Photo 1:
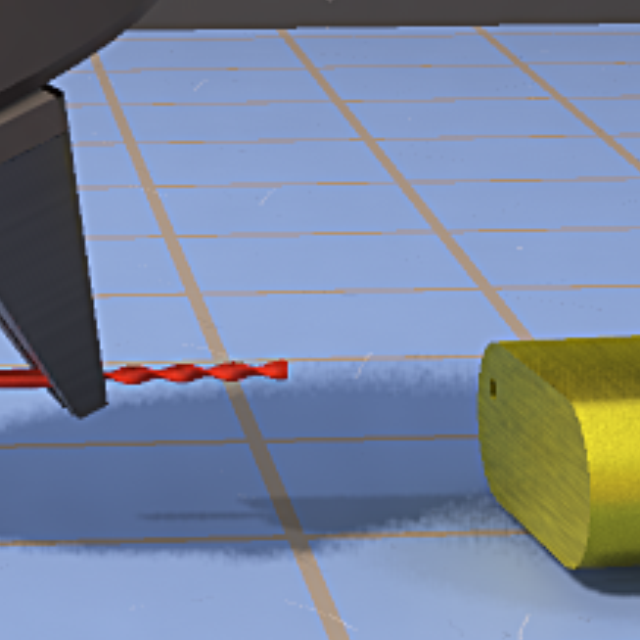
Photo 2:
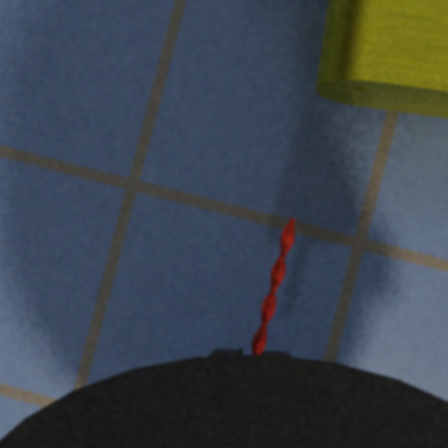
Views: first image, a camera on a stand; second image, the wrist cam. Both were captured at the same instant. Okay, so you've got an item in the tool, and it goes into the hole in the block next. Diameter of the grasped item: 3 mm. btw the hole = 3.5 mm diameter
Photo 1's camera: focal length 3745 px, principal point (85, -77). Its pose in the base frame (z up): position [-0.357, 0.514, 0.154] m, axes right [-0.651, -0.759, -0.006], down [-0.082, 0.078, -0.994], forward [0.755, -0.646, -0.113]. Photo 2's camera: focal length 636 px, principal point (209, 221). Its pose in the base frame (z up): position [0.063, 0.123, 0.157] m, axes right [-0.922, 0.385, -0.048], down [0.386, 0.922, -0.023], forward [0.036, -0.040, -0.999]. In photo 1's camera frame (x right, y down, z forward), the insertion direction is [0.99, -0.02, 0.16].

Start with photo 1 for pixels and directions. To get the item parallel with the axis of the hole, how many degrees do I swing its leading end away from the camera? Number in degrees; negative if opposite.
7
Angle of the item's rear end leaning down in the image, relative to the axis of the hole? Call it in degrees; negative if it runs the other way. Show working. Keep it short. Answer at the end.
Leading end at (287, 369)
30 mm back along its center line: (92, 376)
If it were straight, that would be at (94, 378)
The difference has a component of 2.4 px up in the image
At about 6.6 px/mm, that's 2.4 / 6.6 = 0.4 mm
Its rear end leans asin(0.4 / 30) = 1° that way, so its leading end points down in the image
=> -1
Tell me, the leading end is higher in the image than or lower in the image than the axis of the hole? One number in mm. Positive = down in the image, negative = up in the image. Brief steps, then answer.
Leading end at (287, 369), hole at (493, 388)
Gap along the axis ≈ 29.8 mm
Pushed straight in, it lands at (475, 361)
Its miss has a component of 28.0 px up in the image
Scale that way ≈ 6.57 px/mm
Offset = 28.0 / 6.57 = 4.3 mm
=> -4.3
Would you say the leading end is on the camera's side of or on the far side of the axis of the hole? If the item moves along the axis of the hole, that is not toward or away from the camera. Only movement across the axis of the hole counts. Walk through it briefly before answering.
Photo 1: leading end at (287, 369), hole at (493, 388)
Photo 2: leading end at (292, 218), hole at (359, 88)
Let g be the gap along the axis, d the offset away from photo 1's camera, and s the offset downward in photo 1
s ≈ -4.3 mm
In photo 1 it looks 31.2 mm out along the axis: 0.96 g + 0.26 d = 31.2
In photo 2 it looks -9.8 mm across the axis (right is positive): -1.0 d + 0.09 s = -9.8
Solving: g = 30.0 mm, d = 9.4 mm
=> Far side
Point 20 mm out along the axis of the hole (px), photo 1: (365, 394)
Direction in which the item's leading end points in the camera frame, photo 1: [1.00, -0.03, 0.04]
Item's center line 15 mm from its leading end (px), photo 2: (274, 286)
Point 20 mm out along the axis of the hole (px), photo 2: (345, 180)
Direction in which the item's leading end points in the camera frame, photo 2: [0.26, -0.96, -0.01]
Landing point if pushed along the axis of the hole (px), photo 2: (313, 80)
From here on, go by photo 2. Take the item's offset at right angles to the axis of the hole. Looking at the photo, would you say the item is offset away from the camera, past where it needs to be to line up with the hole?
No
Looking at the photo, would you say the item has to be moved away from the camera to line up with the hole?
Yes
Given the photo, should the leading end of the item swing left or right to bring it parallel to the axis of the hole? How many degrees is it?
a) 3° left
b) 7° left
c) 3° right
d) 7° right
b
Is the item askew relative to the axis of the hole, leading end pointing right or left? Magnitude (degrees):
7° right
